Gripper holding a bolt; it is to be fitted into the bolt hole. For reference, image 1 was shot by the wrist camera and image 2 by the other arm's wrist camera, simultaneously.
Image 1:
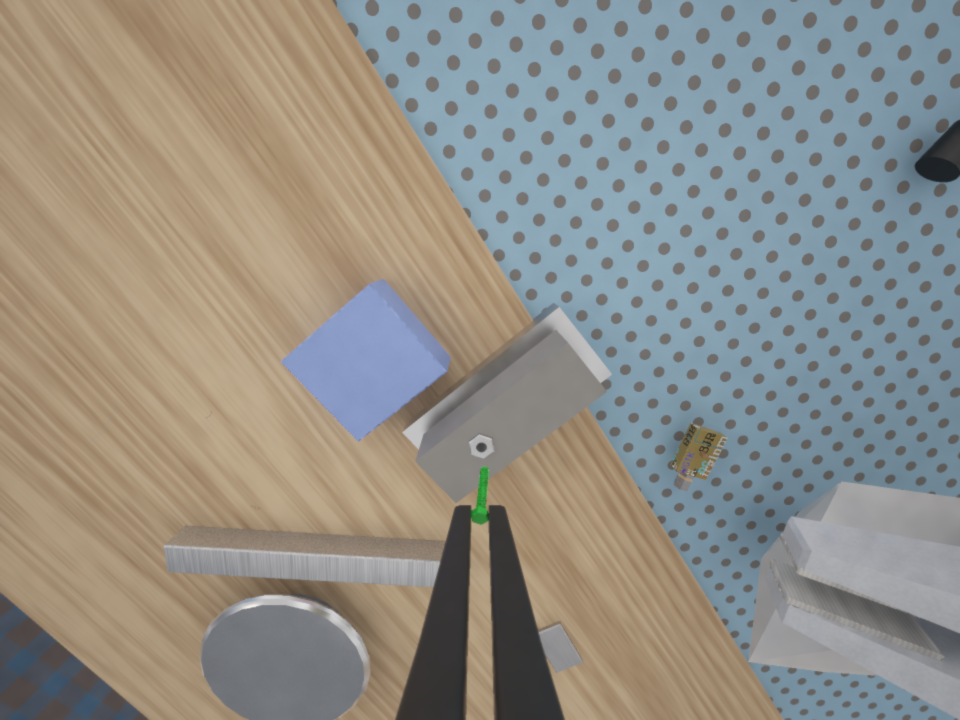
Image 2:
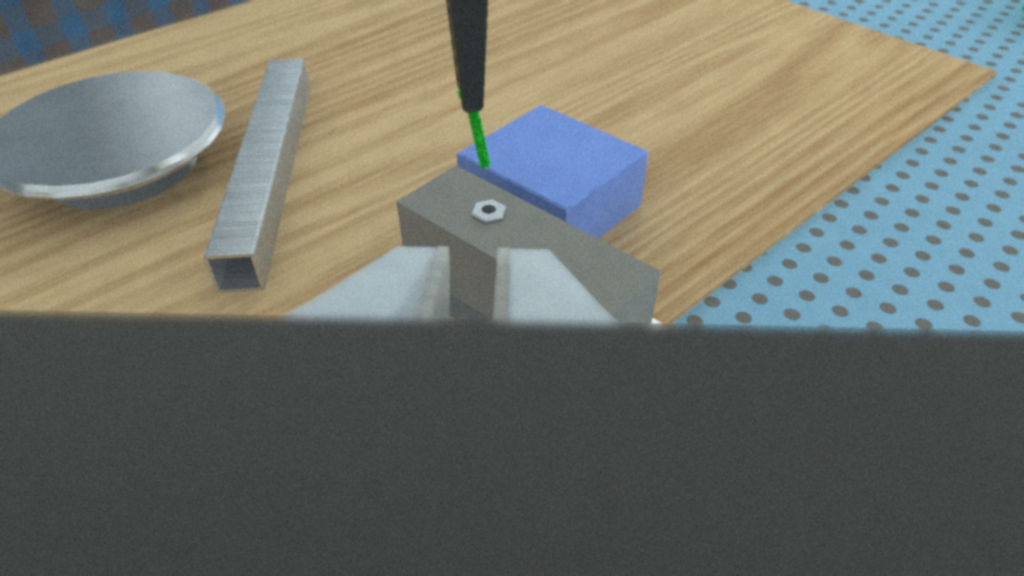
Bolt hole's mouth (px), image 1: (481, 447)
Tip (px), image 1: (484, 469)
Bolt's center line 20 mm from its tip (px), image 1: (480, 514)
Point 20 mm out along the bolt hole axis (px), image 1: (481, 476)
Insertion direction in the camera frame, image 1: [0.00, -0.26, 0.96]
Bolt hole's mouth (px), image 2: (488, 209)
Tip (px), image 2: (485, 165)
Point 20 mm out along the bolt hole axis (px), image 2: (486, 145)
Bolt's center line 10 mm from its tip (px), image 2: (477, 130)
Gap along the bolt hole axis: 0.0148 m
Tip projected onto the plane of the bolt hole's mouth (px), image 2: (486, 211)
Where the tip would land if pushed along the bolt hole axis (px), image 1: (484, 449)

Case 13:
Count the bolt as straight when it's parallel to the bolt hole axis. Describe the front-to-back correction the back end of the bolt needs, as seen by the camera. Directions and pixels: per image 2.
Leaning toward the camera

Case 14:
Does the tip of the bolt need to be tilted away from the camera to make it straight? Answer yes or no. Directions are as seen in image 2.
yes

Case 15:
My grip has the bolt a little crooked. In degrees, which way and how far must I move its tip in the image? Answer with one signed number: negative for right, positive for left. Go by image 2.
9°

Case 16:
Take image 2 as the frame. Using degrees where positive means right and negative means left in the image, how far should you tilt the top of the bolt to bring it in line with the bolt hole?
9°

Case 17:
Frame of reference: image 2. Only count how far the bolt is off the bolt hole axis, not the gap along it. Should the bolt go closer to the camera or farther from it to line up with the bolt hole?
Farther

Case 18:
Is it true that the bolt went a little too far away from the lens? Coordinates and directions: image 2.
No
